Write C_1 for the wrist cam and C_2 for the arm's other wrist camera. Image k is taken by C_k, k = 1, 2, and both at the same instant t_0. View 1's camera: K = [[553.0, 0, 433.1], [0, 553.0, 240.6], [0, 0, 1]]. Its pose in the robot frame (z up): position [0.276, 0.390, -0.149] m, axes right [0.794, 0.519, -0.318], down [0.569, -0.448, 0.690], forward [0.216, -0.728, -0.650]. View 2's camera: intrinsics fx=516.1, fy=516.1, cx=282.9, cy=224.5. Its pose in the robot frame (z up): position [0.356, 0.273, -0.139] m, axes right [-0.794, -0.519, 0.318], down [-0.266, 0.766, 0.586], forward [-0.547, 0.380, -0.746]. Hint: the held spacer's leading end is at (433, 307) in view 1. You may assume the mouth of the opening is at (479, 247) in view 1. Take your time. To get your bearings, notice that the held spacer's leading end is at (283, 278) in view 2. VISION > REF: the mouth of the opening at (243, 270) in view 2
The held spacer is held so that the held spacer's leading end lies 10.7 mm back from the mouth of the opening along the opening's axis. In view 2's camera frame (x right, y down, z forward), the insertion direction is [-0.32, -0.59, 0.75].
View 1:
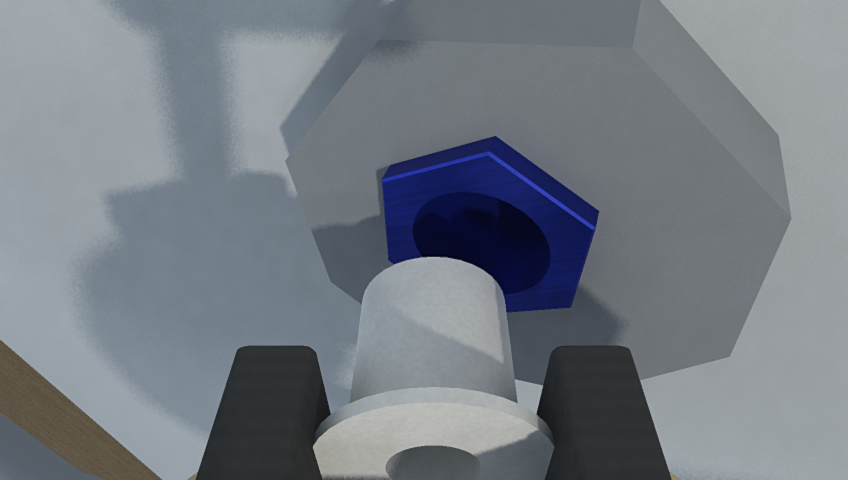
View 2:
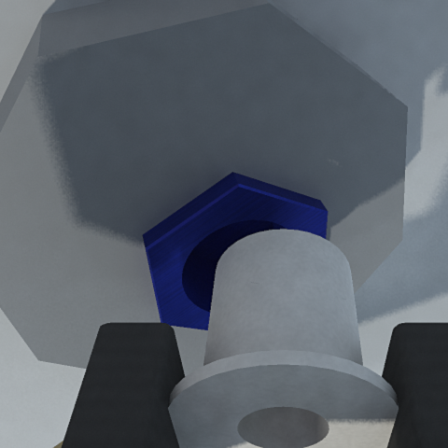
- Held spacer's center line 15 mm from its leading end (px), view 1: (433, 383)
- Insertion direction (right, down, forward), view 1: [0.32, -0.69, 0.65]
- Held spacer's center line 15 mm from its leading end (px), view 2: (283, 349)
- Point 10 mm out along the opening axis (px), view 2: (257, 305)
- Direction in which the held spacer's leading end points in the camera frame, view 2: [0.00, -0.67, 0.74]
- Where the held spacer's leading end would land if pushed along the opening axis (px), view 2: (266, 242)
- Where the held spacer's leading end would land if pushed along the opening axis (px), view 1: (452, 263)
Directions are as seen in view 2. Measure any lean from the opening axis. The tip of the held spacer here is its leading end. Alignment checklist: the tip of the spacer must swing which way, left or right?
left
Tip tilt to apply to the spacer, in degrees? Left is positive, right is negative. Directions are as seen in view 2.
+19°
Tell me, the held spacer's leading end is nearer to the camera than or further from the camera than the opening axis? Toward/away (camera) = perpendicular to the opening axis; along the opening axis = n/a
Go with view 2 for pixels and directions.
Nearer
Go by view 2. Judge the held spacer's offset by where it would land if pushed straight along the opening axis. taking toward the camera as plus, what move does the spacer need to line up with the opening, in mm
-4 mm
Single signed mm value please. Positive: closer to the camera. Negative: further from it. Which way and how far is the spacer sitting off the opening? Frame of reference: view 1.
-7
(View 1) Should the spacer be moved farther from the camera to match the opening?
No
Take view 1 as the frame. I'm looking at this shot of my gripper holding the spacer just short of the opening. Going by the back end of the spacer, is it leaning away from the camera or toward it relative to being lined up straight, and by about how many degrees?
Toward the camera, 8°
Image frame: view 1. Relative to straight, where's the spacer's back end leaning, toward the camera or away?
It's leaning toward the camera.
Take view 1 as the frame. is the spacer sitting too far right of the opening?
no
